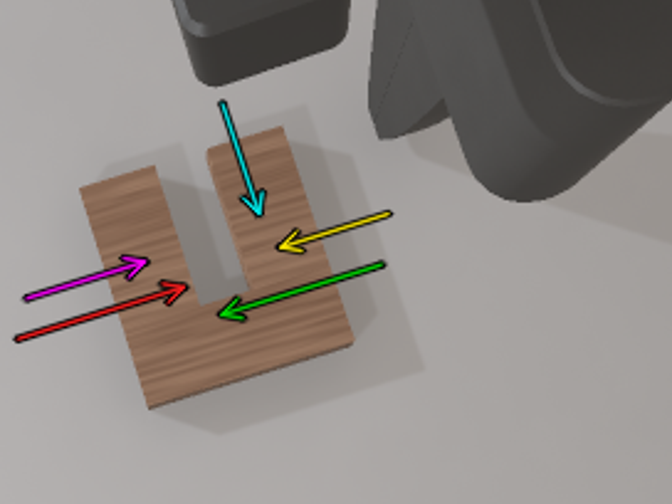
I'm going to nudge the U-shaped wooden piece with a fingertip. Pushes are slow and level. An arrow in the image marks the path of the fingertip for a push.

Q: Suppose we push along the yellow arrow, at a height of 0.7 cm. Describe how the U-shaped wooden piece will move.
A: It slides along with almost no turn.
